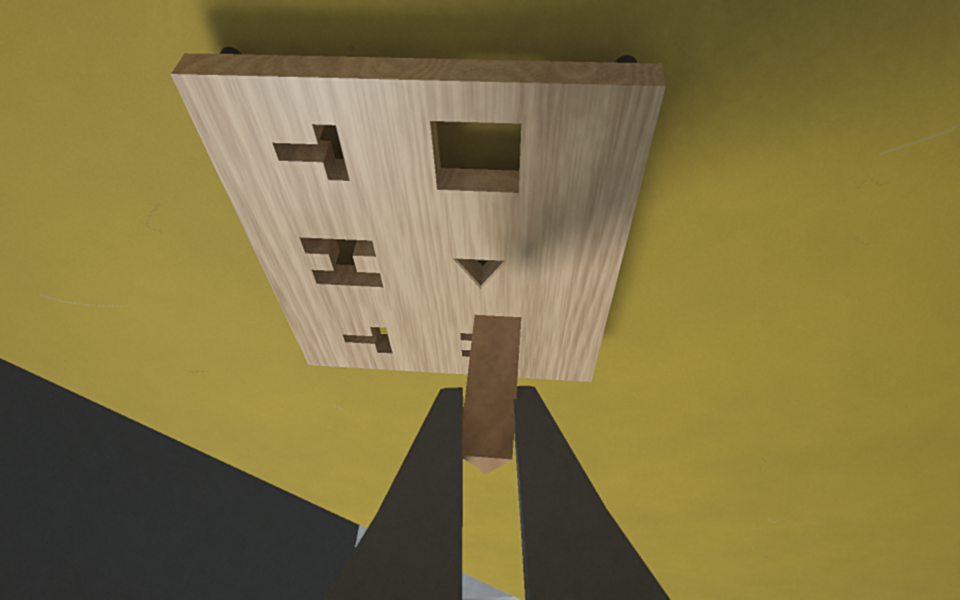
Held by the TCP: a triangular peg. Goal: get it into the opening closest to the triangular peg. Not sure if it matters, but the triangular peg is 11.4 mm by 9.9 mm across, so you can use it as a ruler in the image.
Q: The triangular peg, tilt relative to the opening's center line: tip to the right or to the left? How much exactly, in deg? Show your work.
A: Tip at x=498, y=323
30 mm back along its center line: x=487, y=436
If it were straight, that would be at x=489, y=435
The difference has a component of 1.4 px to the left
At about 4.57 px/mm, that's 1.4 / 4.57 = 0.3 mm
Its back end leans asin(0.3 / 30) = 1° that way, so its tip points to the right
Answer: Right, 1°
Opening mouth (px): x=480, y=269
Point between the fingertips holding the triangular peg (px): x=487, y=393
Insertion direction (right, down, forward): [0.08, -0.80, 0.59]
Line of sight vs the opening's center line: 50°
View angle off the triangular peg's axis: 56°
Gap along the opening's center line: 15.9 mm
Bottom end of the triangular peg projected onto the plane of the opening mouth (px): x=501, y=274
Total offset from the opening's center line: 5.9 mm
